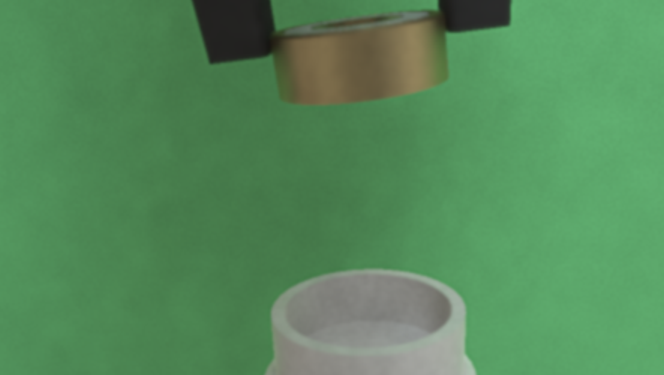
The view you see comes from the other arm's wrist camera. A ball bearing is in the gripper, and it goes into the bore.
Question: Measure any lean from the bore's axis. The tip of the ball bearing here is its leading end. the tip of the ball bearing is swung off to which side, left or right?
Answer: right
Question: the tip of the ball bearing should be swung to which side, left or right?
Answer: left
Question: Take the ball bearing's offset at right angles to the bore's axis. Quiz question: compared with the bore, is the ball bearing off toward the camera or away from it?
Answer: Away from it
